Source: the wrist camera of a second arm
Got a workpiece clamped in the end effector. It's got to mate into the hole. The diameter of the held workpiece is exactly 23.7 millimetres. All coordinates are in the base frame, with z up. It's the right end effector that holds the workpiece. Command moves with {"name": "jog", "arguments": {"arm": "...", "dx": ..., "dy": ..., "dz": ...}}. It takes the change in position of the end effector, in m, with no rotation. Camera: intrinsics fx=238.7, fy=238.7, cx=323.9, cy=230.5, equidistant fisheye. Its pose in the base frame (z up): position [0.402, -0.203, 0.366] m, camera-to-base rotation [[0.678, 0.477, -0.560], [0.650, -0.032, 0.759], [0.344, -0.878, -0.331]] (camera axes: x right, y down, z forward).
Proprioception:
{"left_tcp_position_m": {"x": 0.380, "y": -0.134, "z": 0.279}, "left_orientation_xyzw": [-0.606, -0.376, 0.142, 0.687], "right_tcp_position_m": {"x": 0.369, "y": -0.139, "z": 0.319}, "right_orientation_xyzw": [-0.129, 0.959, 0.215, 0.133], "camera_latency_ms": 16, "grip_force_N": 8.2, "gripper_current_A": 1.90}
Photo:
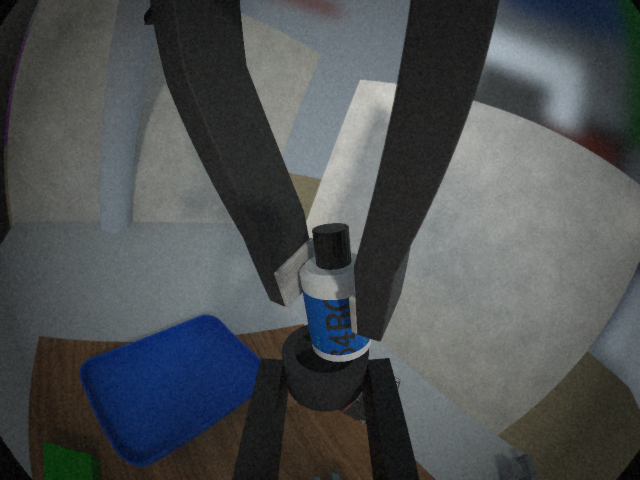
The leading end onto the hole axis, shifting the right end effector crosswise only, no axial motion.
{"name": "jog", "arguments": {"arm": "right", "dx": -0.004, "dy": -0.005, "dz": -0.002}}
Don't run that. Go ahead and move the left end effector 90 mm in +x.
{"name": "jog", "arguments": {"arm": "left", "dx": 0.090, "dy": 0.000, "dz": 0.000}}
